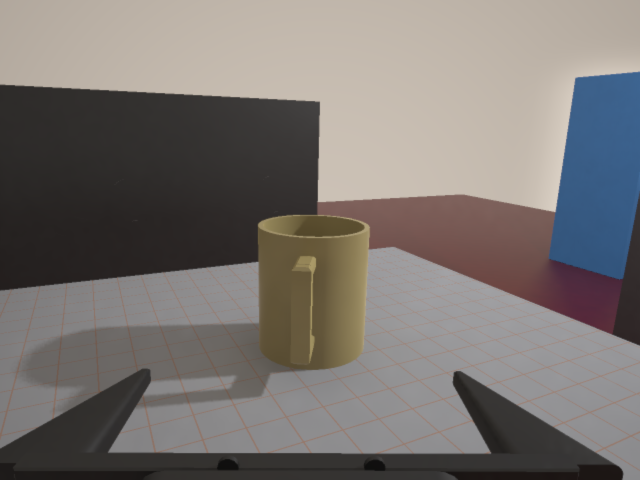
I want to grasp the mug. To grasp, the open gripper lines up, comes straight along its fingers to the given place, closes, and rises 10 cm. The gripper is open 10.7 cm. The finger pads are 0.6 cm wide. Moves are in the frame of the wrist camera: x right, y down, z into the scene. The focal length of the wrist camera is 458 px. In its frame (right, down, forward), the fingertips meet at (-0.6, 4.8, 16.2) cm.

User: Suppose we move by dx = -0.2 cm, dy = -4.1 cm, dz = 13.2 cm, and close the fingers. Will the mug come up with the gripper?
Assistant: No.
